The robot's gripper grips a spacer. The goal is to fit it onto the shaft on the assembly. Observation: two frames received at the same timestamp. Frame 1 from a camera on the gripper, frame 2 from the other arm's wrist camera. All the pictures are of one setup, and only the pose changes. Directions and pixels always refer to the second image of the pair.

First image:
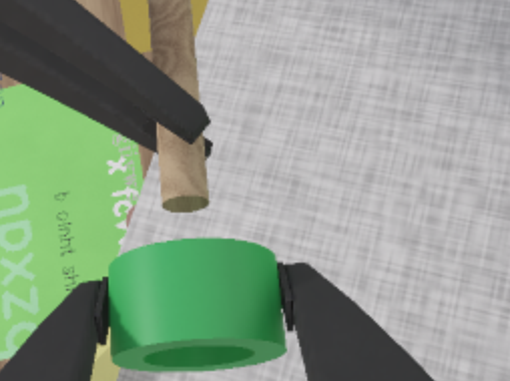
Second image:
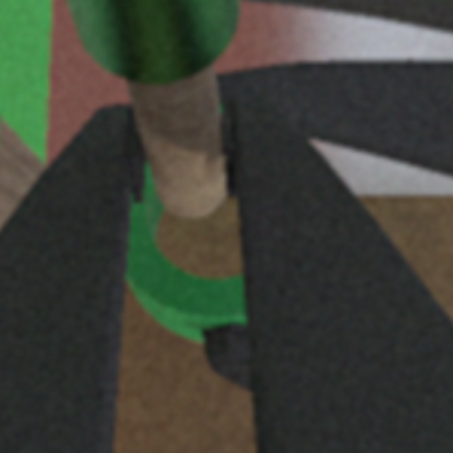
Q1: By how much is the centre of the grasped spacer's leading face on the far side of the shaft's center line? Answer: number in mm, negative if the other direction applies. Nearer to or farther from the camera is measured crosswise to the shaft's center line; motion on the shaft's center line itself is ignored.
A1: 0
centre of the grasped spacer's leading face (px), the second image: [216, 207]
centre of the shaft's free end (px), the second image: [191, 182]
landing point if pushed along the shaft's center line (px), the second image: [212, 178]

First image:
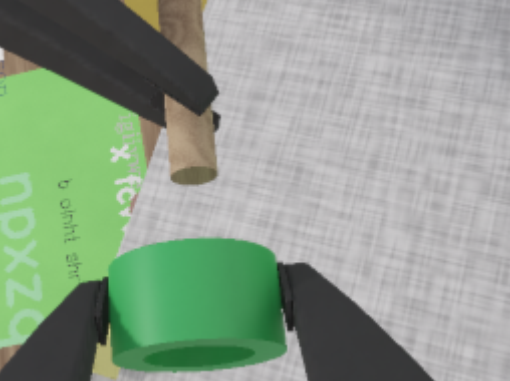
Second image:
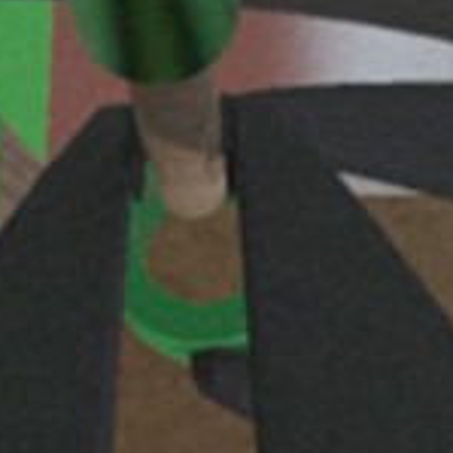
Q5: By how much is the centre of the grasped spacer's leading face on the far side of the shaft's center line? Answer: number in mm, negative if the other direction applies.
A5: -2
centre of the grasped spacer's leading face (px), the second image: [203, 233]
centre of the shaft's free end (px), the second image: [191, 182]
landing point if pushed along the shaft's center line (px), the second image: [196, 196]

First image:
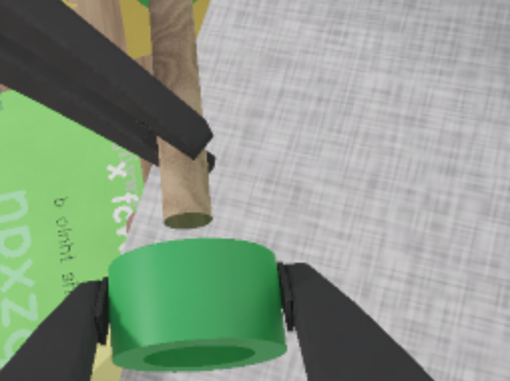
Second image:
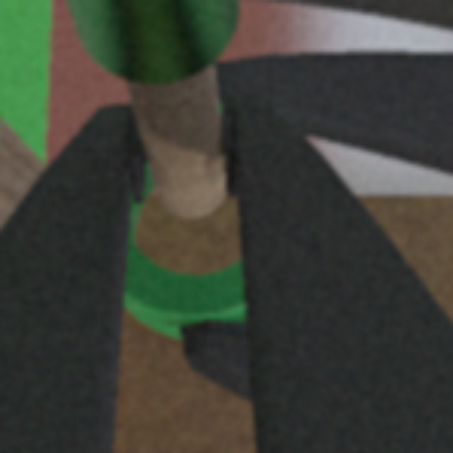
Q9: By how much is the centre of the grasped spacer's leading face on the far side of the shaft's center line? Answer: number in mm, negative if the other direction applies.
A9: 0
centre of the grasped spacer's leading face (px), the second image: [195, 201]
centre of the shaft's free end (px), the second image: [191, 182]
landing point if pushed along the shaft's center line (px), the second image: [191, 182]

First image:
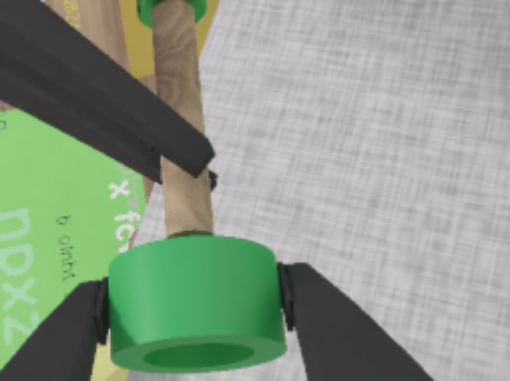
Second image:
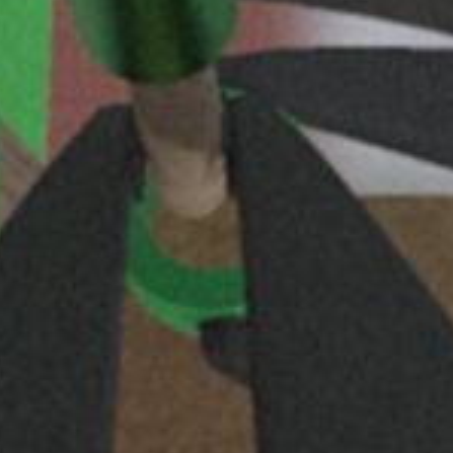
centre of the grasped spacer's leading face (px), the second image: [212, 195]
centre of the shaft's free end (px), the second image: [191, 182]
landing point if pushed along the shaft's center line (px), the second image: [210, 181]

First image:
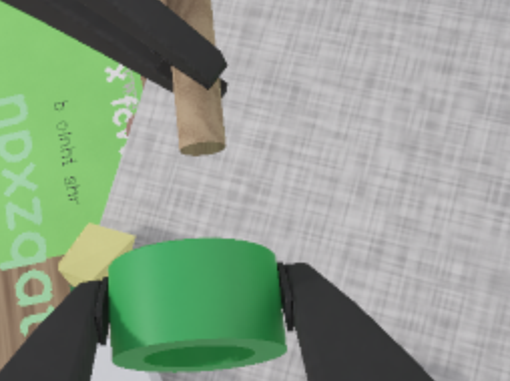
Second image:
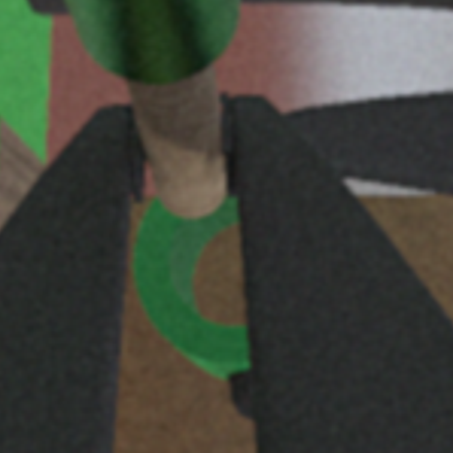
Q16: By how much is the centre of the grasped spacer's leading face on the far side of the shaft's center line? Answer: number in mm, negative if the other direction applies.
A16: -5
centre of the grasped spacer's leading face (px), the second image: [235, 256]
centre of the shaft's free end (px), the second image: [191, 182]
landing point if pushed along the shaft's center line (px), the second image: [230, 210]

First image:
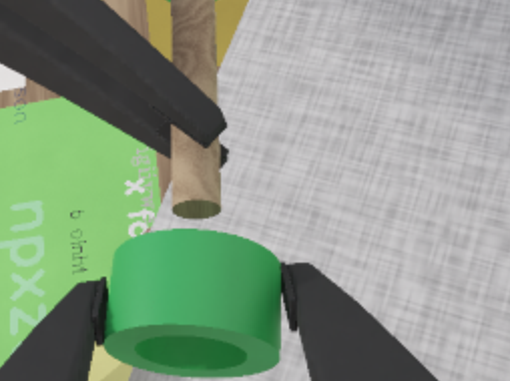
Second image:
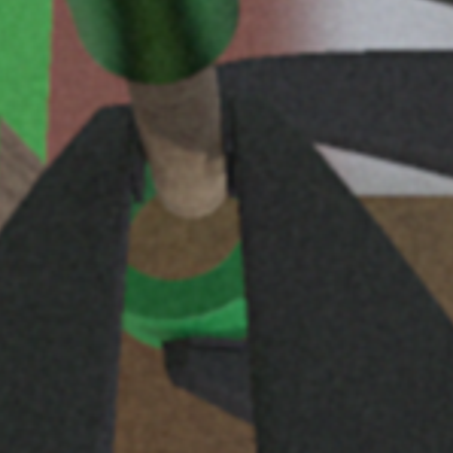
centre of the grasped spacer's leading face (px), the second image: [175, 208]
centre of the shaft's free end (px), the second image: [191, 182]
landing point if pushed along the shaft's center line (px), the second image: [169, 186]
